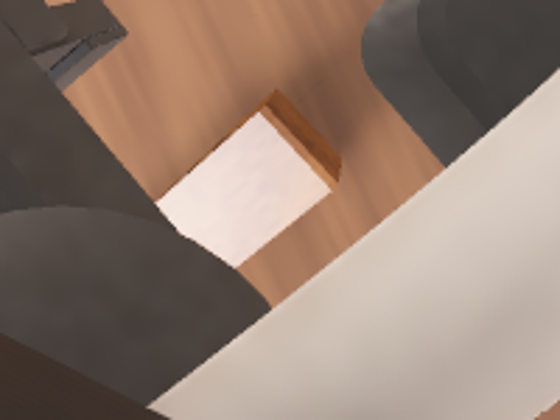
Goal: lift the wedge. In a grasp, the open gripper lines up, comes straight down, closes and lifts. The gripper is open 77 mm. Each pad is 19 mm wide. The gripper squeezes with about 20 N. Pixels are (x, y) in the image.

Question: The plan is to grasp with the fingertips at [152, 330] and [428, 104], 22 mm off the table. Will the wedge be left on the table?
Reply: Yes.
